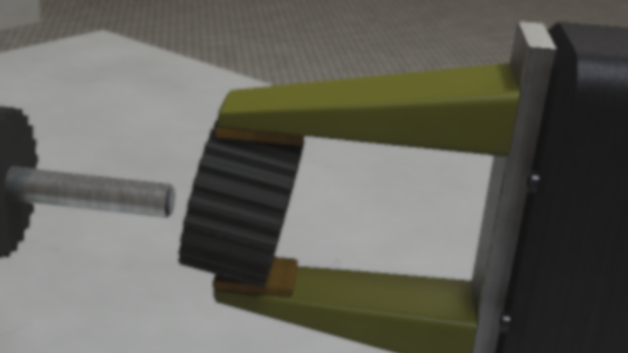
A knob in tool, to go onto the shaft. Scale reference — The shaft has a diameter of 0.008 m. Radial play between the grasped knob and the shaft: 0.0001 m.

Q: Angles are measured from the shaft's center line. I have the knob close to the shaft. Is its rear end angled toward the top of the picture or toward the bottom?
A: Bottom
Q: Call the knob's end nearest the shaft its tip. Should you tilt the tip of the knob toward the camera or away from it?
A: away
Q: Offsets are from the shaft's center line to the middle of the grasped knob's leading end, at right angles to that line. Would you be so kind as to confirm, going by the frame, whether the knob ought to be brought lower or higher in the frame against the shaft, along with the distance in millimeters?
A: Lower, 3 mm
